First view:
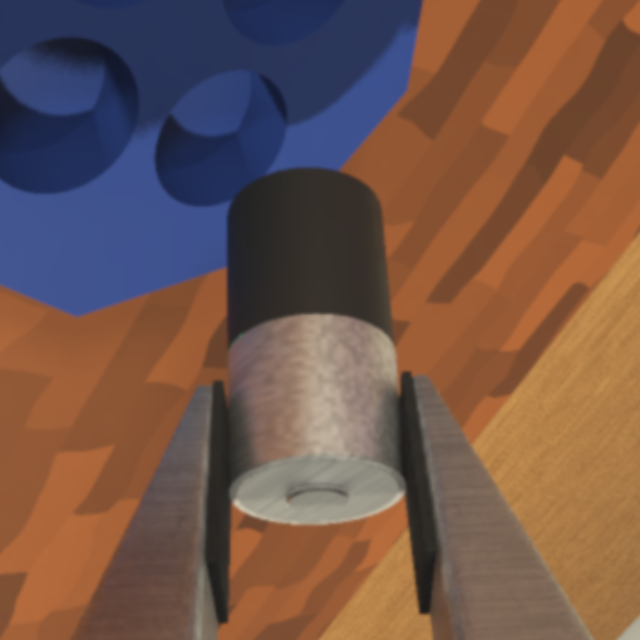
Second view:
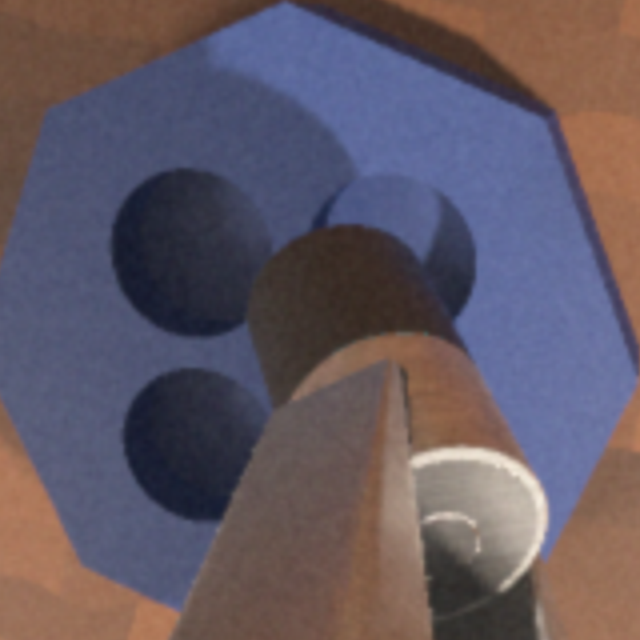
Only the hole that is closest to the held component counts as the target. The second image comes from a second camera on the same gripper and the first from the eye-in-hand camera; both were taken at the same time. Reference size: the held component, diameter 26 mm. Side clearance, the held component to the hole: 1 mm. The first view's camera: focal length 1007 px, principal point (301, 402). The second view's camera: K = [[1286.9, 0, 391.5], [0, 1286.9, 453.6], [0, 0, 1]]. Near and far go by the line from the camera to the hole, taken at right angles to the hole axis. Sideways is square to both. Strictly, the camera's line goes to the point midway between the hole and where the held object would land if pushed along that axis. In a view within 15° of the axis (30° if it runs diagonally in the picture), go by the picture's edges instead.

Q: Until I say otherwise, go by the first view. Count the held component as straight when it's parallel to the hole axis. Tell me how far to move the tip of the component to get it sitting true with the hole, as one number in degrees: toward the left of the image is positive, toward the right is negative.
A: 31.7°
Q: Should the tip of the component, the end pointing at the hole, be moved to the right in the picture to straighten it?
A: No
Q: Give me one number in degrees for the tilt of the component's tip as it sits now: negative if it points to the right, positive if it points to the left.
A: -31.7°
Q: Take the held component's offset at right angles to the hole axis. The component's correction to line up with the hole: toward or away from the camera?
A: Away
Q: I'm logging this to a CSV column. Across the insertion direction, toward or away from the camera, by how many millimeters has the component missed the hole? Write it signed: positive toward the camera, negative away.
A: 2
